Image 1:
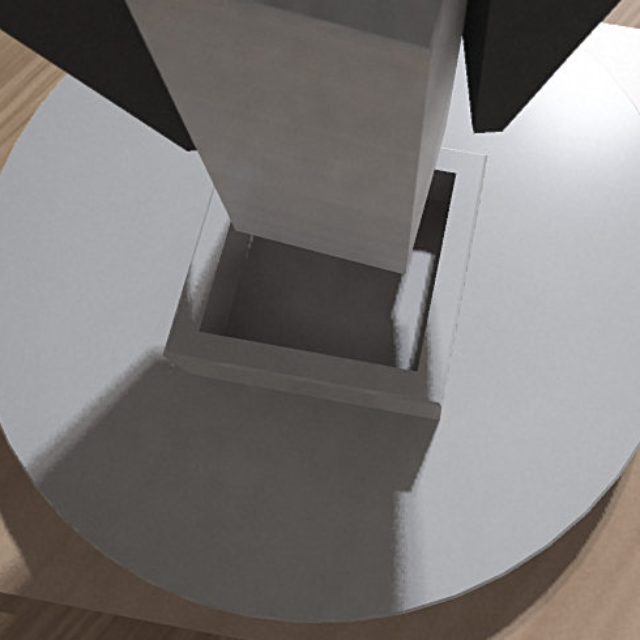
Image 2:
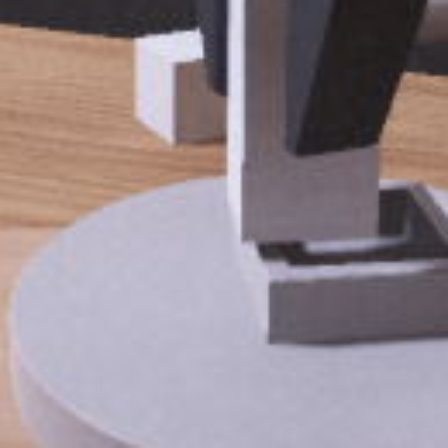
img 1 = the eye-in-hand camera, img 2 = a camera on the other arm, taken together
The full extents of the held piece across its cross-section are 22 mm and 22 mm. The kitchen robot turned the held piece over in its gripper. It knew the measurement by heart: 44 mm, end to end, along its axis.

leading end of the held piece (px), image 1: (344, 177)
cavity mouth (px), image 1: (332, 249)
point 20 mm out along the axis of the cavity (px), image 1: (307, 173)
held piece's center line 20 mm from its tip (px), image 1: (336, 85)
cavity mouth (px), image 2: (352, 225)
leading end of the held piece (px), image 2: (299, 216)
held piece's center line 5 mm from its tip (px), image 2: (299, 188)
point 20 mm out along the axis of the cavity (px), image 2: (358, 115)
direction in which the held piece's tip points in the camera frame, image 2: [-0.01, 0.96, 0.26]
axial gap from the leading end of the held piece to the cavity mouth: 2.2 mm
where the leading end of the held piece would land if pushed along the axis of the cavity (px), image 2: (298, 228)
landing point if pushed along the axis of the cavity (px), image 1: (346, 185)
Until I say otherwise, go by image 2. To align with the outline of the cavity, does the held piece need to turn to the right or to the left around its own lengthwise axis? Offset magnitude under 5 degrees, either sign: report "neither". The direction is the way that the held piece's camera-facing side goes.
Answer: neither
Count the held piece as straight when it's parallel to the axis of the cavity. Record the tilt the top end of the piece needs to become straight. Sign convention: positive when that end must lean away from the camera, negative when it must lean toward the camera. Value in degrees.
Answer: -3.8°
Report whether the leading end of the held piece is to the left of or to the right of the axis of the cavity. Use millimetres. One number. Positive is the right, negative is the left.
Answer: -9.0
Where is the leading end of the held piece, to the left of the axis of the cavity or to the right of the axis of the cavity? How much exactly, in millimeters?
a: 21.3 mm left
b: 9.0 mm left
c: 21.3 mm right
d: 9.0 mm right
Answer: b
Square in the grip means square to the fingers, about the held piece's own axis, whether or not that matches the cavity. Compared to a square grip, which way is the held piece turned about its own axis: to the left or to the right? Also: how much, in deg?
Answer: 18.4 degrees left
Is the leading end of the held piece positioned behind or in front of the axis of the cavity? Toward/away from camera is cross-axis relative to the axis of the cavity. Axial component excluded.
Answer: in front
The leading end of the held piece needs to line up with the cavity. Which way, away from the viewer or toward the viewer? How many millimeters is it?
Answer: 2.5 mm away
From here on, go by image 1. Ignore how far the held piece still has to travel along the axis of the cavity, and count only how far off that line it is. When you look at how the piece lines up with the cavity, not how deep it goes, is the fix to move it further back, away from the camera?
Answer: No
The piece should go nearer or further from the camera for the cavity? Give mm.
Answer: Nearer, 8.4 mm.
